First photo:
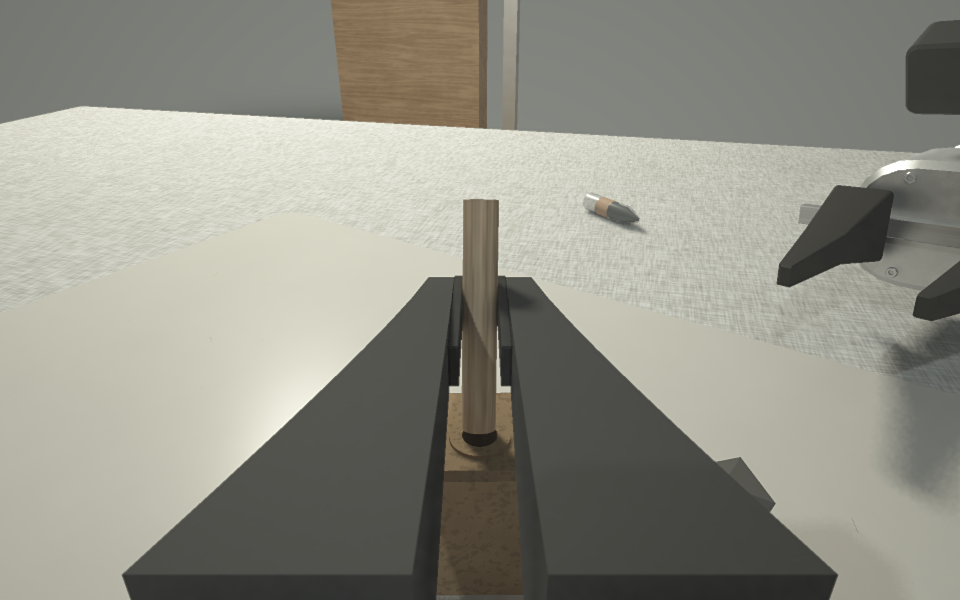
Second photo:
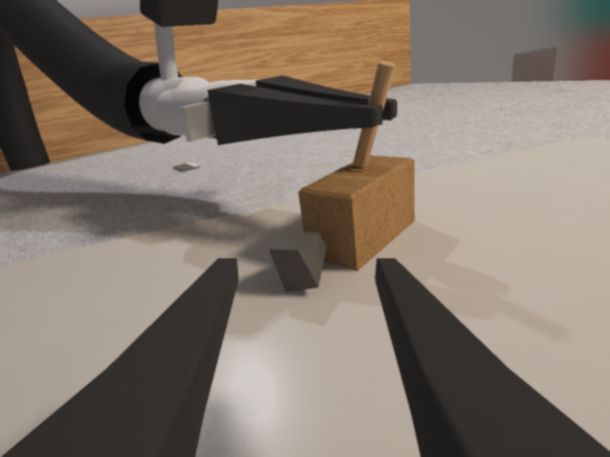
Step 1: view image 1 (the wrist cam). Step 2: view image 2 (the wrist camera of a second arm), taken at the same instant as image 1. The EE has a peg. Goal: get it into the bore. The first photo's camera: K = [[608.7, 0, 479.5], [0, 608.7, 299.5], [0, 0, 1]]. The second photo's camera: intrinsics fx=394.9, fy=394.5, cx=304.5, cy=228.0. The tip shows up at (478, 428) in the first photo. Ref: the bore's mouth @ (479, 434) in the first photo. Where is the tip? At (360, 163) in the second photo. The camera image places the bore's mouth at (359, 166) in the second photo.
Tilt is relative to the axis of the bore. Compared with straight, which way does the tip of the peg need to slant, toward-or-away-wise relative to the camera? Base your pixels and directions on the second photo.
Toward the camera
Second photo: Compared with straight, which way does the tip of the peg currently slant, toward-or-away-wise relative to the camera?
Away from the camera
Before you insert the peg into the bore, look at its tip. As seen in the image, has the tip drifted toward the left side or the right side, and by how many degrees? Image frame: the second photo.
The left side, 17 degrees
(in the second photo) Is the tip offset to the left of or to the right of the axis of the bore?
right
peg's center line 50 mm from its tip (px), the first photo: (480, 241)
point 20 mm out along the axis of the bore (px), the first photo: (479, 373)
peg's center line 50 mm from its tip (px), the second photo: (381, 83)
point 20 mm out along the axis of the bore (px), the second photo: (357, 134)
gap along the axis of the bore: 1.8 mm
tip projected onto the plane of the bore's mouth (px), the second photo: (360, 166)
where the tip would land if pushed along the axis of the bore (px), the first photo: (478, 433)
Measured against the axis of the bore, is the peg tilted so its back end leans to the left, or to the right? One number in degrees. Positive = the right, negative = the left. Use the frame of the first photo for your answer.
1
